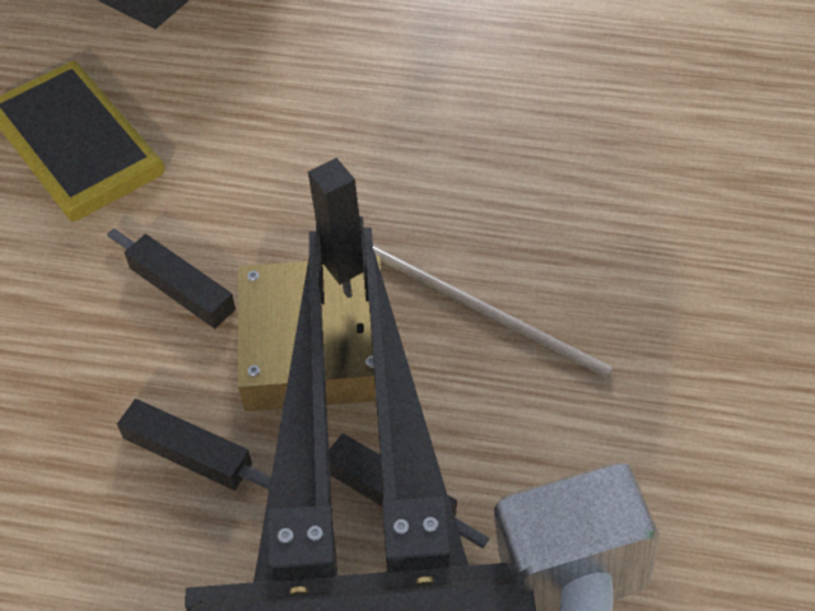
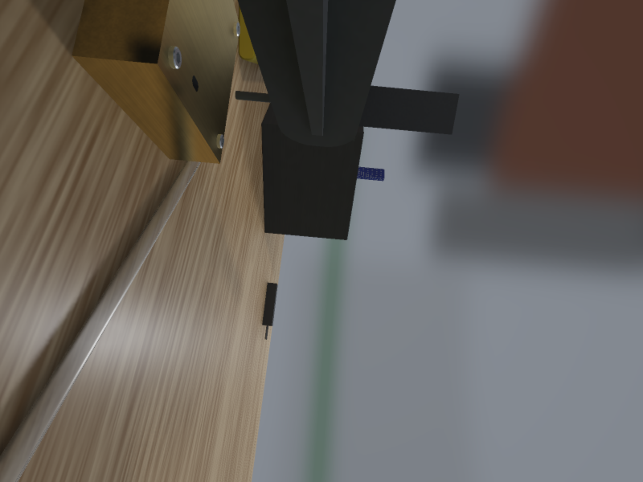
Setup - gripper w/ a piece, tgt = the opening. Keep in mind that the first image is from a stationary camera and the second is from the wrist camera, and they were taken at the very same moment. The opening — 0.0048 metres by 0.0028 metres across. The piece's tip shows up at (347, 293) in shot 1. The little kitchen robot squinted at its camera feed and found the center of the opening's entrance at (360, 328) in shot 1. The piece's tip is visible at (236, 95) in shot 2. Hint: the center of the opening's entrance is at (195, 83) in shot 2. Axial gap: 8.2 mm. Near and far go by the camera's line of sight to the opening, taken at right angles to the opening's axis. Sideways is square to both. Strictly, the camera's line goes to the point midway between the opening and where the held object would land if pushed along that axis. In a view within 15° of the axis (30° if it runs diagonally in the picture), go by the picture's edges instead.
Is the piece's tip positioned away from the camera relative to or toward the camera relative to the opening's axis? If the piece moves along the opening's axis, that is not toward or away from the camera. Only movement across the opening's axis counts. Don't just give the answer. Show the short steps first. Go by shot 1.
Shot 1: tip at (347, 293), opening at (360, 328)
Shot 2: tip at (236, 95), opening at (195, 83)
Let g be the gap along the axis, d the offset away from shot 1's camera, and s the offset to the right in shot 1
s ≈ -3.1 mm
In shot 1 it looks 12.3 mm out along the axis: 0.56 g + 0.83 d + 0.01 s = 12.3
In shot 2 it looks 10.8 mm out along the axis: 0.95 g + 0.28 d - 0.16 s = 10.8
Solving: g = 8.1 mm, d = 9.4 mm
Answer: away
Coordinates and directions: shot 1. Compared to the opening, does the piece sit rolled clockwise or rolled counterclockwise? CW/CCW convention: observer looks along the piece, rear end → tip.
counterclockwise
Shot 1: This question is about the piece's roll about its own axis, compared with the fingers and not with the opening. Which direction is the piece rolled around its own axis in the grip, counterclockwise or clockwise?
counterclockwise
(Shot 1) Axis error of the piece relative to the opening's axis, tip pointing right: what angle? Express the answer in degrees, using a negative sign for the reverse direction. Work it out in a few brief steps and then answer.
Tip at (347, 293)
50 mm back along its center line: (334, 197)
If it were straight, that would be at (338, 201)
The difference has a component of 3.4 px left
At about 3.17 px/mm, that's 3.4 / 3.17 = 1.1 mm
Its rear end leans asin(1.1 / 50) = 1° that way, so its tip points right
Answer: 1
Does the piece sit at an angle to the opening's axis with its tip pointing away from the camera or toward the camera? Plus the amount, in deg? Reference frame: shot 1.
toward, 2°
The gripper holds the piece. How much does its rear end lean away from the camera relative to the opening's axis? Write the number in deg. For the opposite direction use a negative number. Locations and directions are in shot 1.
2
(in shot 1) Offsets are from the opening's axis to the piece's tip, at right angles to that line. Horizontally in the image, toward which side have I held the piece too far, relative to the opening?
The left.
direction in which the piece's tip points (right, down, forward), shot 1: [0.05, 0.61, 0.79]
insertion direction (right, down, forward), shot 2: [-1.00, -0.09, -0.01]
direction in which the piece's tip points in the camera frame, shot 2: [-1.00, -0.08, -0.05]
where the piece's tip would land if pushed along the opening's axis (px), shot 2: (207, 92)
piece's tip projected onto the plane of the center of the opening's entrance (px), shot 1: (349, 307)
